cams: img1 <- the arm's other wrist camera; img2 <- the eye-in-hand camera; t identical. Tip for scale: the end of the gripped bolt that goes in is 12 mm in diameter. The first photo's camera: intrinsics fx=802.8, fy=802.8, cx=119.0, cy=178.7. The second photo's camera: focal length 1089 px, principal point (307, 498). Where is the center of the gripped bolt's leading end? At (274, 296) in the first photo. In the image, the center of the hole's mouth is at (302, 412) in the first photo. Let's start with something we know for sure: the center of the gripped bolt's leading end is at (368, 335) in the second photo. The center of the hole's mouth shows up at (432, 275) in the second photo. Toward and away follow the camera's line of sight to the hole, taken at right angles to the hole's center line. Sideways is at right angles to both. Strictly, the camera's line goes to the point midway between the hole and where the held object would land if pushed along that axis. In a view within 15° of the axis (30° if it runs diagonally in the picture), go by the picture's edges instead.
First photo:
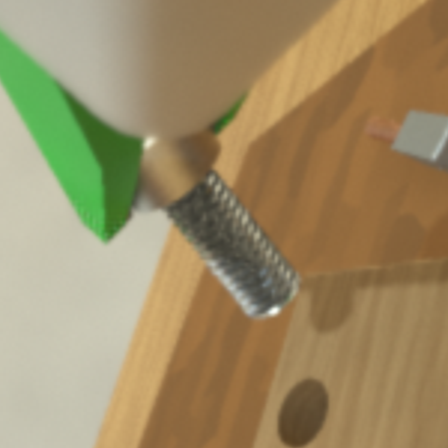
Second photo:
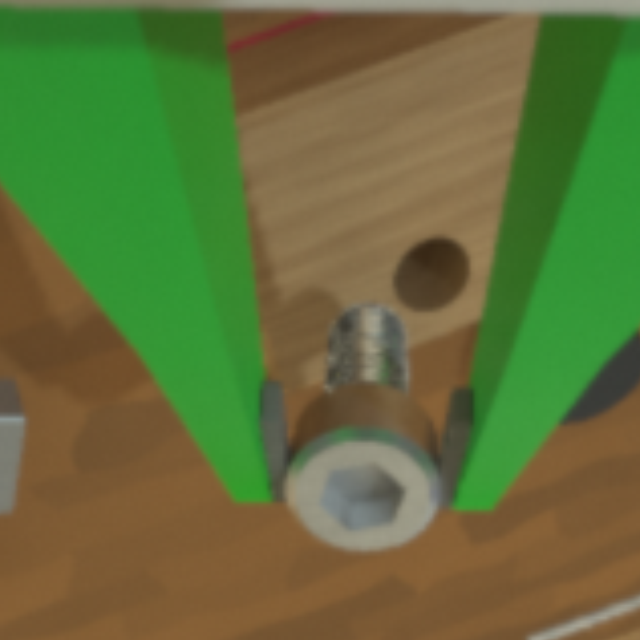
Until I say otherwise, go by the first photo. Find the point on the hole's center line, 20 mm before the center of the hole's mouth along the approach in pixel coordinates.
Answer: (217, 369)
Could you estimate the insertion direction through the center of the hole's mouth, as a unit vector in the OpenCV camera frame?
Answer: [0.82, 0.47, 0.32]
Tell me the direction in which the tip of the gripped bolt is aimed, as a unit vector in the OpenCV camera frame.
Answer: [0.62, 0.73, 0.29]
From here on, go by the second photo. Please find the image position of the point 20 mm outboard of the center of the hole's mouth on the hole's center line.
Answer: (479, 333)
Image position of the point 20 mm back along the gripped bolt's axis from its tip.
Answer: (365, 406)
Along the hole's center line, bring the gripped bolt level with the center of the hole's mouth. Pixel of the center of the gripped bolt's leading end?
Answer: (336, 287)
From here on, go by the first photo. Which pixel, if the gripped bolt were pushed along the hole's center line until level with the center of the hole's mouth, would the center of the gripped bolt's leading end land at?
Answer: (340, 333)
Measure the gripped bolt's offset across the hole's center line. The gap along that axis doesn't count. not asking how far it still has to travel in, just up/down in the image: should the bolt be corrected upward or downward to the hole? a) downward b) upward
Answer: a
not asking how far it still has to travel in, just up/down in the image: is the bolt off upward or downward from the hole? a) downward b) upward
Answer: b
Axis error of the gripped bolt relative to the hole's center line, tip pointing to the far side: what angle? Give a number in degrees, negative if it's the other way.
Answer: 0.7
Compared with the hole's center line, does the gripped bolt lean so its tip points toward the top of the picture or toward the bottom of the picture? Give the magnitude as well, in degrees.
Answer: 19.0° down
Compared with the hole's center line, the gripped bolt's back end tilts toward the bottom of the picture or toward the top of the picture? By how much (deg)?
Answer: 19.0° up
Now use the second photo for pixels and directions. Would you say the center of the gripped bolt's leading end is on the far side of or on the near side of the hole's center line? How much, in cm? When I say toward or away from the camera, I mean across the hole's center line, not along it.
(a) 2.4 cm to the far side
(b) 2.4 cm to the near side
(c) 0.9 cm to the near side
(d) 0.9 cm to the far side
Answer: c
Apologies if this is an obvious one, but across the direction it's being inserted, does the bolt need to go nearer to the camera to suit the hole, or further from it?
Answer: further
